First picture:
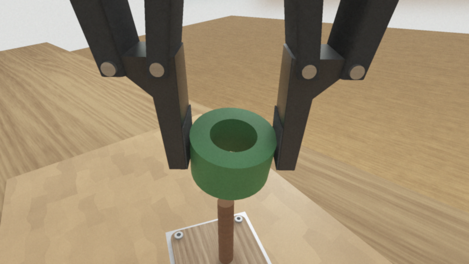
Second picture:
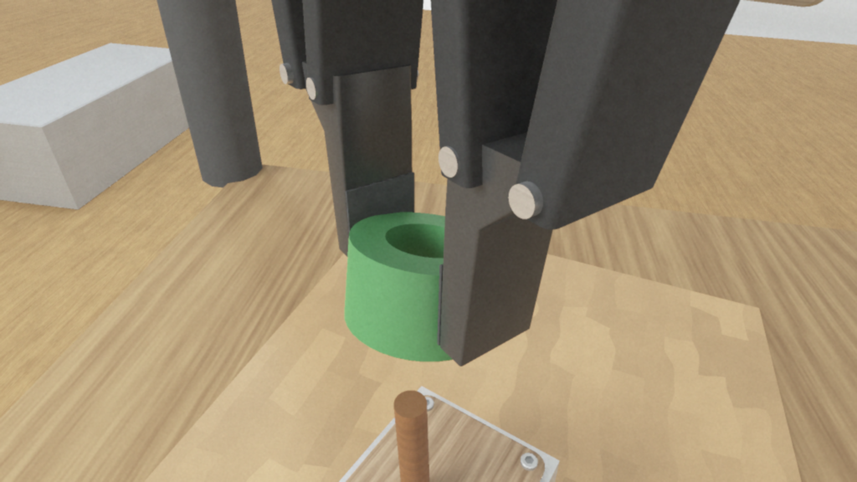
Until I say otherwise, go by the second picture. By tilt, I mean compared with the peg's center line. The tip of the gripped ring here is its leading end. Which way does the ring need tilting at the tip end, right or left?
Right
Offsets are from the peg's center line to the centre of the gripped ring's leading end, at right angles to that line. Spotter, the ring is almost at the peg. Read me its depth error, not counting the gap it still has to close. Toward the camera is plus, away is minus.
-4.6 mm
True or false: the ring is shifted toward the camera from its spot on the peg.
False
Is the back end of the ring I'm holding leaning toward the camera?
No.
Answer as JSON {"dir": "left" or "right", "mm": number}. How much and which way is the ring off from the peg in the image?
{"dir": "right", "mm": 3.1}
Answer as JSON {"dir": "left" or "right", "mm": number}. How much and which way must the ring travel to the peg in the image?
{"dir": "left", "mm": 3.1}
